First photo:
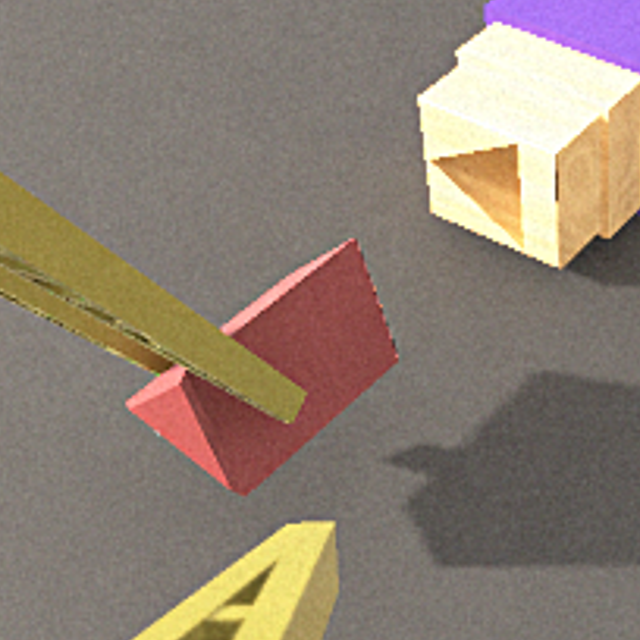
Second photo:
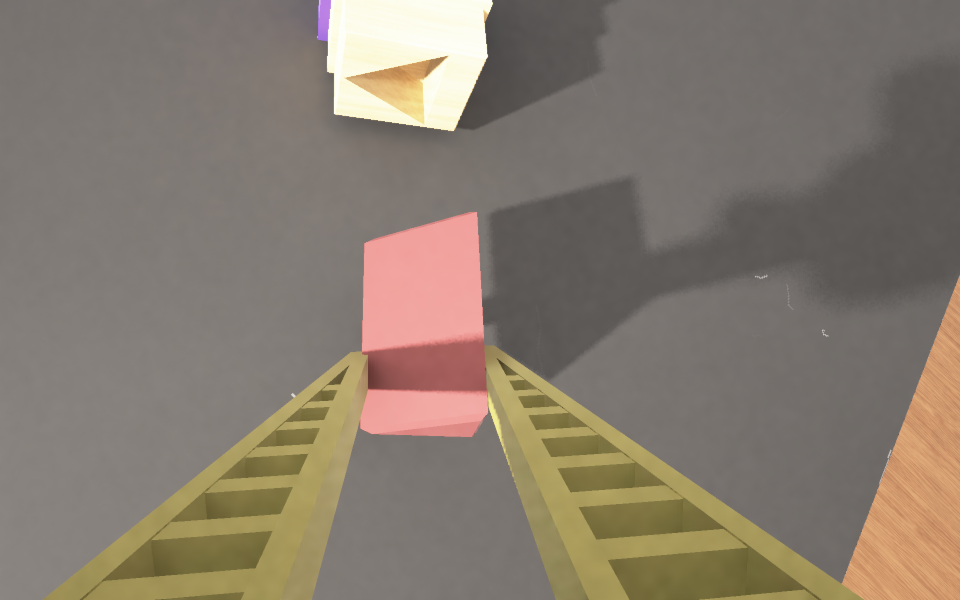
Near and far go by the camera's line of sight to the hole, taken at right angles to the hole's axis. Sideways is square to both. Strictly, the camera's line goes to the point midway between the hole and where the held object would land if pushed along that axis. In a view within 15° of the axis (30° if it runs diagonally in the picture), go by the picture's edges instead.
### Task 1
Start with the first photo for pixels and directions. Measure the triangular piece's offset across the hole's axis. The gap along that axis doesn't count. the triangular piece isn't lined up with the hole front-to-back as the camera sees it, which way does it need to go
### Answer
back, away from the camera

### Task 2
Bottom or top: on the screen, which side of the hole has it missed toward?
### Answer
top

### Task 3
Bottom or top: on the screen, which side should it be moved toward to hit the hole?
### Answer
bottom

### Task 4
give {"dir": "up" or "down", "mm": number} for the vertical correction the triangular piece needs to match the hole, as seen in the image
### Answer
{"dir": "down", "mm": 2.4}

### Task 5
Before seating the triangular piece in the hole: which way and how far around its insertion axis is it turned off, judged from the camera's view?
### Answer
counterclockwise 13°

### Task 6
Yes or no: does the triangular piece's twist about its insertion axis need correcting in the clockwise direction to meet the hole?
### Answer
Yes
